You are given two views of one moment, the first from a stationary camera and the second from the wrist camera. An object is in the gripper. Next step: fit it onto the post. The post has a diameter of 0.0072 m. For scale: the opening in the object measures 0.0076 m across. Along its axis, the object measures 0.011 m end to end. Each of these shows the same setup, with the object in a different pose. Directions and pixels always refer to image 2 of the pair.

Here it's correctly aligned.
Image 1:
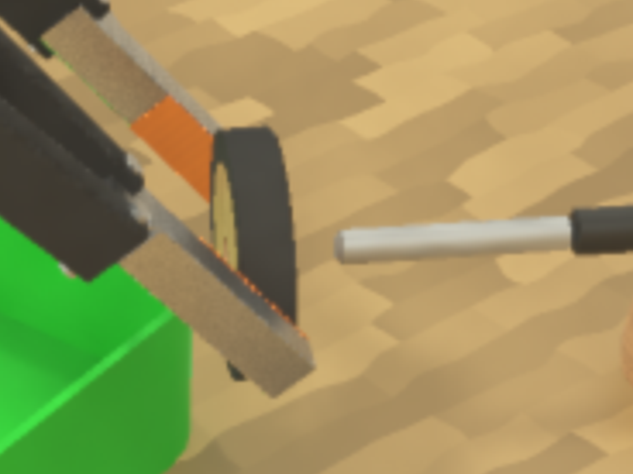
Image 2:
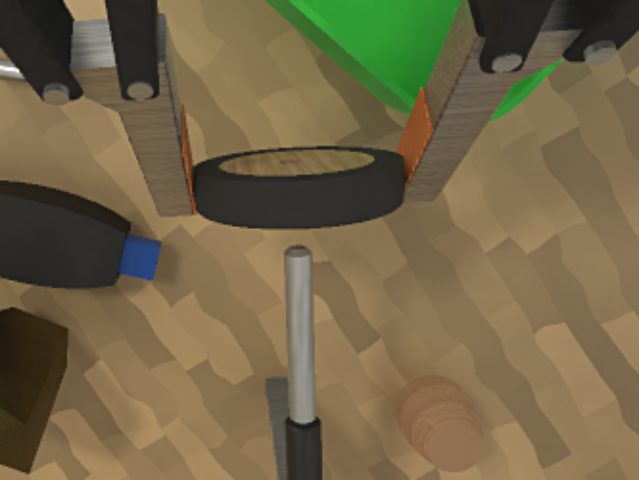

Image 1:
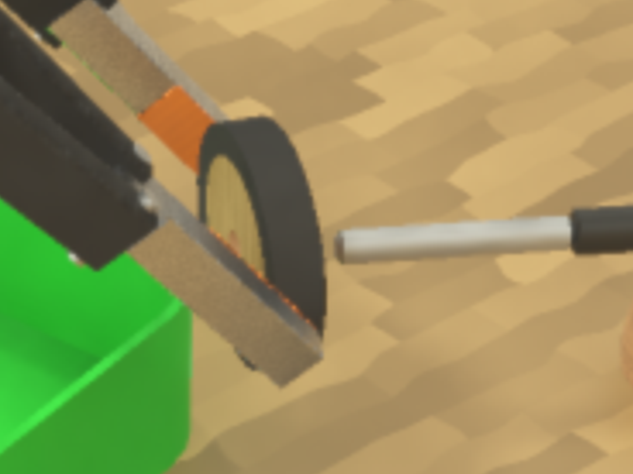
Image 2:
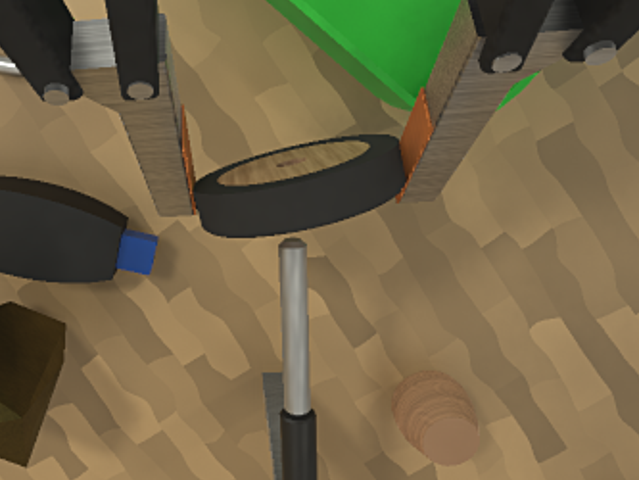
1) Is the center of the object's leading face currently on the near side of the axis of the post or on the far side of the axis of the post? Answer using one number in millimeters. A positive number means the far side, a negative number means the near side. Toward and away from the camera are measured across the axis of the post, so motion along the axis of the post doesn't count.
-1

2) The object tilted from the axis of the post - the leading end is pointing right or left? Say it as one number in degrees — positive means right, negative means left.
10
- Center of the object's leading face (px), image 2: (300, 203)

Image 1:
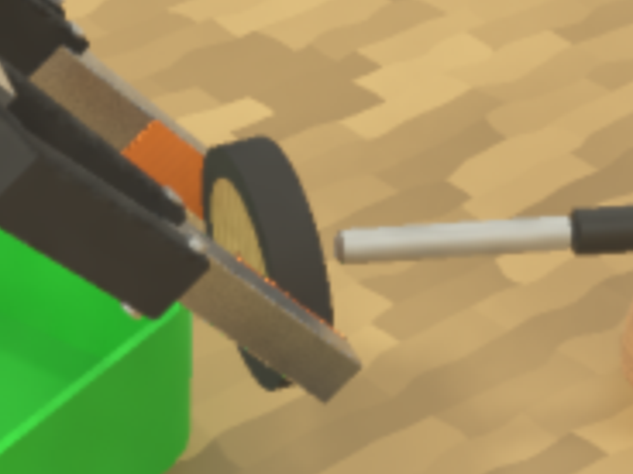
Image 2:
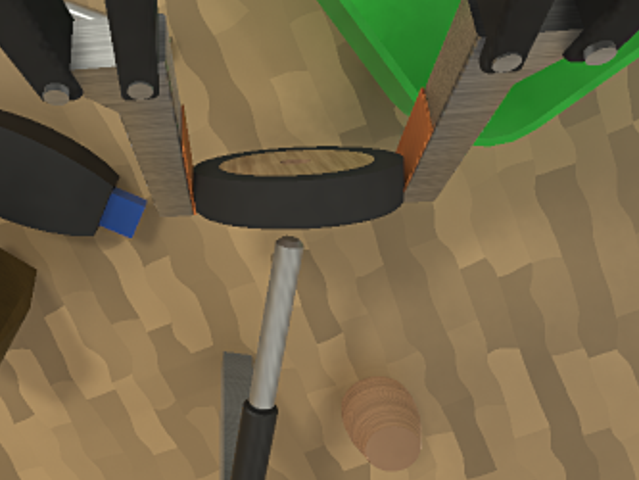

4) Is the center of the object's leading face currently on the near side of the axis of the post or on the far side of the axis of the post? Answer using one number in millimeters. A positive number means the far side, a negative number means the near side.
2

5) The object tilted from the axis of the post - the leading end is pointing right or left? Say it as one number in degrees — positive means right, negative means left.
11
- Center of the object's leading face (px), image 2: (296, 203)

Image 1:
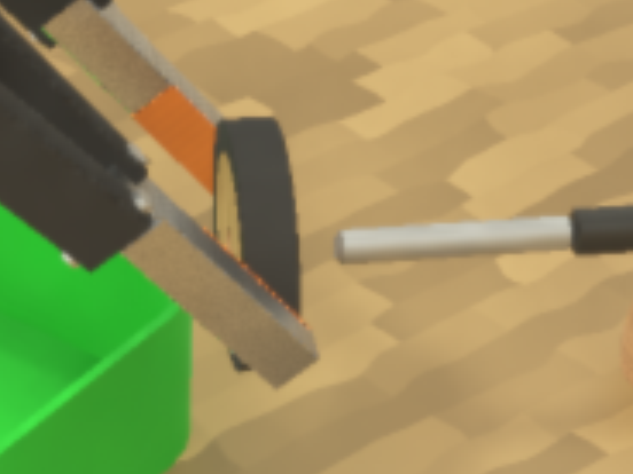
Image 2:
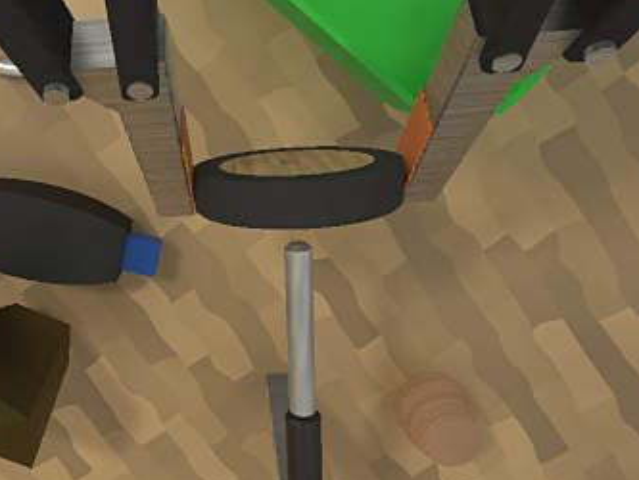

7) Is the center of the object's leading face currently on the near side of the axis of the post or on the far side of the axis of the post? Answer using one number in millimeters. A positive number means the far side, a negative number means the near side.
-3

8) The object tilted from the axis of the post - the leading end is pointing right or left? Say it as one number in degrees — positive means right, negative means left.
0
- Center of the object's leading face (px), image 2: (296, 203)

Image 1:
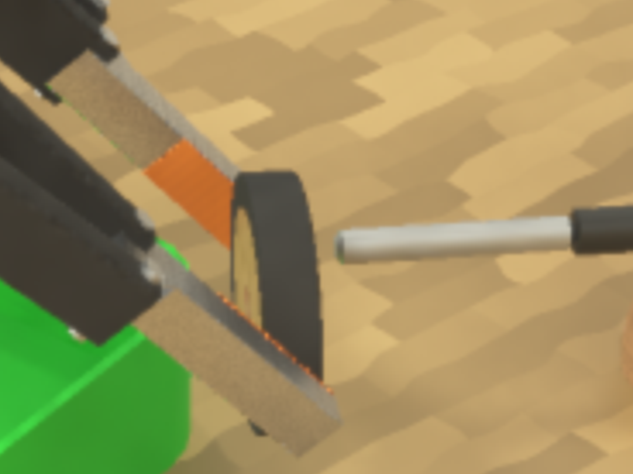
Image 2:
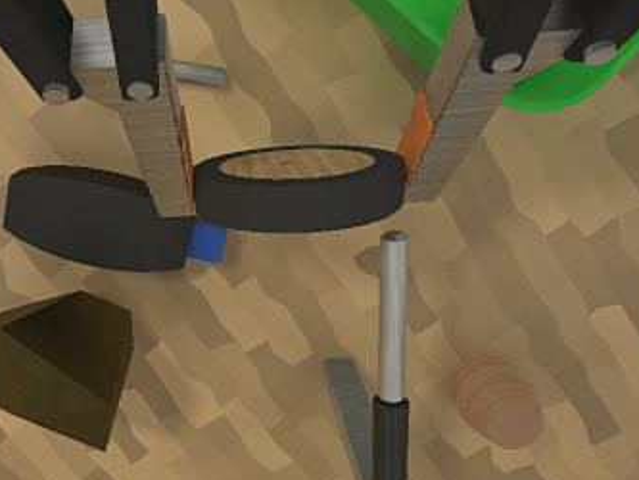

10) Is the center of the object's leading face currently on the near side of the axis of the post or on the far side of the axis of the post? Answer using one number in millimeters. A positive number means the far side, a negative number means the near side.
-11

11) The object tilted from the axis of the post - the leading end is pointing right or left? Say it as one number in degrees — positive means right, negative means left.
0
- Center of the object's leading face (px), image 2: (296, 204)
